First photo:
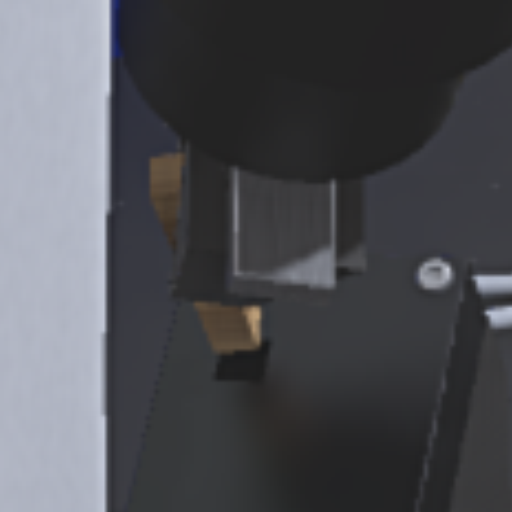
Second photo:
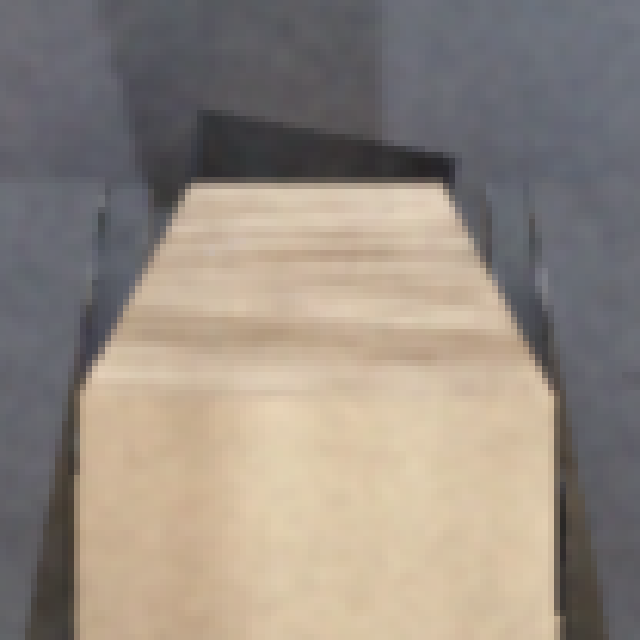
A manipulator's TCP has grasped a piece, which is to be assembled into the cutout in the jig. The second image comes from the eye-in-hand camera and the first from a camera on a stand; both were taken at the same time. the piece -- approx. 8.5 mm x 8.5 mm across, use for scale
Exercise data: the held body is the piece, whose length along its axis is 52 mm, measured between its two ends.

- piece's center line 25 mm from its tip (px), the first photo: [207, 258]
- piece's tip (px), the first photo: [237, 332]
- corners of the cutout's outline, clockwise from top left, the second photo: [198, 107], [458, 157], [409, 419], [148, 368]
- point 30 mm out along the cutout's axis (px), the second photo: [299, 368]
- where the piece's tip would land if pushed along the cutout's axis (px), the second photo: [316, 286]
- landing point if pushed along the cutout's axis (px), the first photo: [247, 357]
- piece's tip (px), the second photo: [316, 313]
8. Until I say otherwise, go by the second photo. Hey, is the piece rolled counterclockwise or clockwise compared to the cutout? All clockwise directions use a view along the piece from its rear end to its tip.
counterclockwise
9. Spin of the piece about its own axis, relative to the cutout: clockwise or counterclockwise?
counterclockwise
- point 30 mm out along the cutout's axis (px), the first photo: [207, 272]
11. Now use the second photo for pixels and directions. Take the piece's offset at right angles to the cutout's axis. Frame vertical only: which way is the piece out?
Toward the bottom
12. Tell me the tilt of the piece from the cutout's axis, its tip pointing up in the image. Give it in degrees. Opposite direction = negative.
0
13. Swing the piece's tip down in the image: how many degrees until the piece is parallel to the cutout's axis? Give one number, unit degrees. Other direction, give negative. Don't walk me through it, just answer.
0
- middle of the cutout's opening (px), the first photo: [242, 360]
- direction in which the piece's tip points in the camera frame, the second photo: [0.00, 0.08, 1.00]
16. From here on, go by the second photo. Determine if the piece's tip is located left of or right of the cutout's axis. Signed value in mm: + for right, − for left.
0.5
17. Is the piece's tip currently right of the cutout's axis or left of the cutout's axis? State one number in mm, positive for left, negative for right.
-0.5
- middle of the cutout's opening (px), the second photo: [303, 262]
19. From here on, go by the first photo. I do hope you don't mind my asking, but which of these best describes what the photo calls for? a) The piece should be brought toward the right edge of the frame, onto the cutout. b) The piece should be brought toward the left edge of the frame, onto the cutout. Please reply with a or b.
b
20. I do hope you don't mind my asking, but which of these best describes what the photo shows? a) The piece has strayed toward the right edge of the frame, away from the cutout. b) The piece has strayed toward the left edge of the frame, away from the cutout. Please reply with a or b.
a
